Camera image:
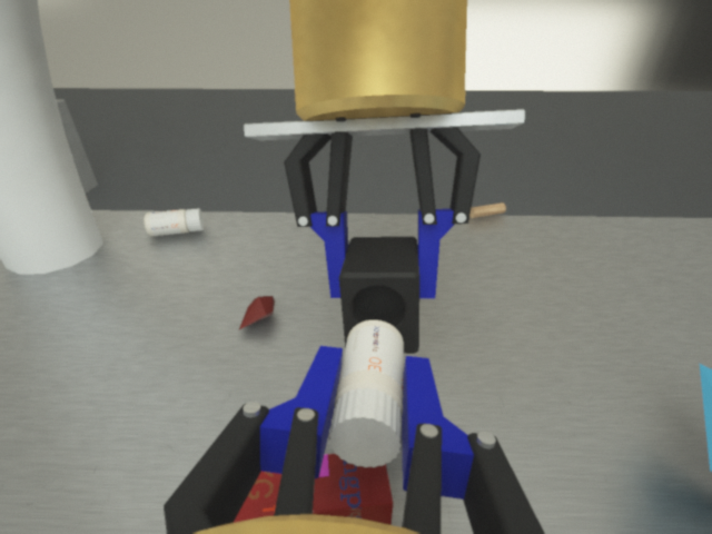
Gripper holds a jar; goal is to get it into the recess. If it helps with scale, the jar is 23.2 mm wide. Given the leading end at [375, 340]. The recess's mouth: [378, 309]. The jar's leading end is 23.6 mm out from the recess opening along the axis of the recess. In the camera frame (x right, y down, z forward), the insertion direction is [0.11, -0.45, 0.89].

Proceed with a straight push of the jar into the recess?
Yes. It's lined up and straight, so slide it straight in.
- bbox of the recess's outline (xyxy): [351, 286, 405, 331]
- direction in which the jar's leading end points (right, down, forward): [0.11, -0.45, 0.89]
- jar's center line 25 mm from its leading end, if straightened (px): [371, 382]
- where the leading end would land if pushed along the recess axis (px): [378, 310]
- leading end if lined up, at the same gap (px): [375, 340]
